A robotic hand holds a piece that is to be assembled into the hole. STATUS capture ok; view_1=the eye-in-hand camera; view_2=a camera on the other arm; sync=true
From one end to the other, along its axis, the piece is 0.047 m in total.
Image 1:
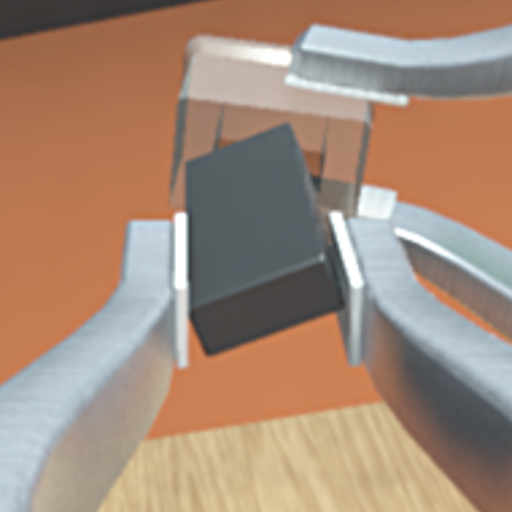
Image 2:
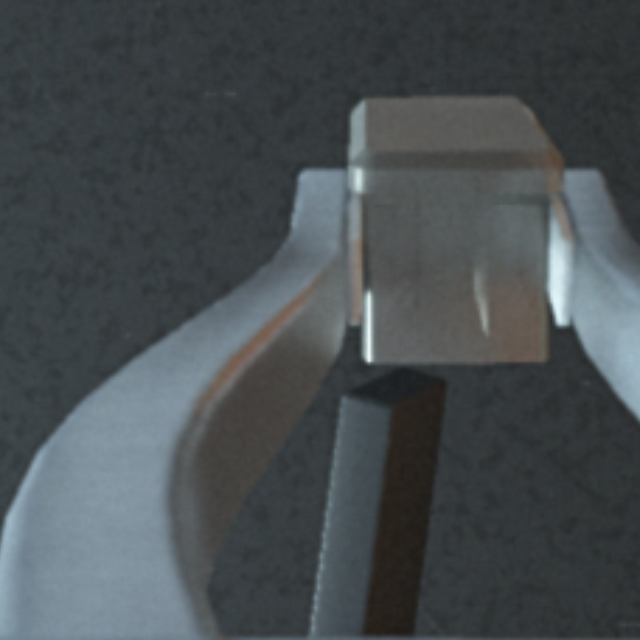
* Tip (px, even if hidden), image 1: [244, 161]
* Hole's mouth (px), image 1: [267, 166]
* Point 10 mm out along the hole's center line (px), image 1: [262, 197]
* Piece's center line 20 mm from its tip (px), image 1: [252, 214]
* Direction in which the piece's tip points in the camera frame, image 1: [0.03, -0.29, 0.96]
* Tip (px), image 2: [397, 384]
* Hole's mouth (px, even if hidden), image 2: [448, 312]
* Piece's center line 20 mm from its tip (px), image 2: [376, 541]
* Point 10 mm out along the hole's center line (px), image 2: [447, 390]
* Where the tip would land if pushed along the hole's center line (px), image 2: [397, 303]
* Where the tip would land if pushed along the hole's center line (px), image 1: [250, 129]
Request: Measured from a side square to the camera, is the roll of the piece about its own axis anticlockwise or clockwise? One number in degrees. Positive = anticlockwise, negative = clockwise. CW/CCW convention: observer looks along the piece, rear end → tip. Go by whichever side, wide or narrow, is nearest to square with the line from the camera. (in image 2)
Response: 23
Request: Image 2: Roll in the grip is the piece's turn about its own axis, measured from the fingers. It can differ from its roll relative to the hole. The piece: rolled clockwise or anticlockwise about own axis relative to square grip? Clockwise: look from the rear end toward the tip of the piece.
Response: Anticlockwise
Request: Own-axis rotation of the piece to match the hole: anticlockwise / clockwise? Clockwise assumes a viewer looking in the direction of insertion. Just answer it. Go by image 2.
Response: Clockwise
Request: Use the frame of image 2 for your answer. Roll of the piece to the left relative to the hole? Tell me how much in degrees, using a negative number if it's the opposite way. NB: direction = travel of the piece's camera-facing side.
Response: 28
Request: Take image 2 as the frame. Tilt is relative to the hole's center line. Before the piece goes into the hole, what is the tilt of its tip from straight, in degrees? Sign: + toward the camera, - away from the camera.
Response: -8°
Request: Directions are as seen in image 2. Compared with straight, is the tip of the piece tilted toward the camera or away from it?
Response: The tip is tilted 8° away from the camera.
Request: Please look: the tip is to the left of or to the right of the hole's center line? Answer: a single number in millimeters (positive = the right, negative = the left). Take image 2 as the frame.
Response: -6.3
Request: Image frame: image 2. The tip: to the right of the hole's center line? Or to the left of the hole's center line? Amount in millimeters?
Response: 6.3 mm left
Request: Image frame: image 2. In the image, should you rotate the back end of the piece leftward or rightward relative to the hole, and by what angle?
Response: Rightward, 8°
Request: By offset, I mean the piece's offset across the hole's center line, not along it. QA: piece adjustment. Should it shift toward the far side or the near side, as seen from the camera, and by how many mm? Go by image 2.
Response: Near side, 3.0 mm
